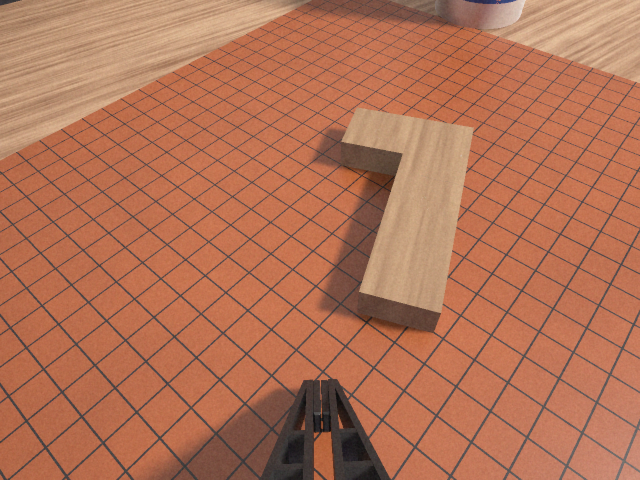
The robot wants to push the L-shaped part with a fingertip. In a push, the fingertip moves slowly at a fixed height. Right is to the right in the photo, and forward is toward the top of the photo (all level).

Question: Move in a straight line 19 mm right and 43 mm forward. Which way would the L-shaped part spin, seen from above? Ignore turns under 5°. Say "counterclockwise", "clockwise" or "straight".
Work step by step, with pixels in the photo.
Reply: The push goes from (320, 388) to (374, 267).
In the photo, it goes mostly up.
The center of mass is at (411, 192).
The push's line passes through the center of mass.
Pushing up, through the center of mass, slides it with almost no turn.
Answer: straight
